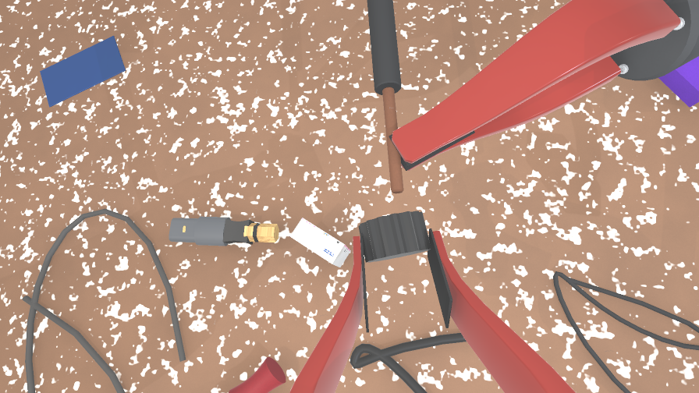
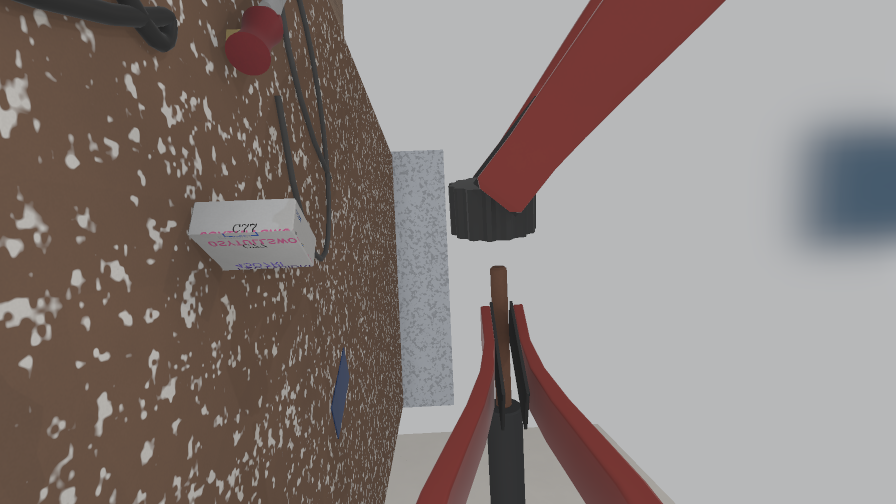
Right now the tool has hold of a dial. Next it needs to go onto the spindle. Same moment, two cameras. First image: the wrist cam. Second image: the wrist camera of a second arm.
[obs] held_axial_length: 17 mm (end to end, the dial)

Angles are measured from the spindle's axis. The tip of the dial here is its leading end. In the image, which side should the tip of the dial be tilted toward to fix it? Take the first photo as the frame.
Right
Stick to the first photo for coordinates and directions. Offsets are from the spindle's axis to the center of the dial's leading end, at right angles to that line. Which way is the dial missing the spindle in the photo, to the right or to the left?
It's missing it to the left.
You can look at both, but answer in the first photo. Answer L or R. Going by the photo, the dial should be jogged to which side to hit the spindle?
R
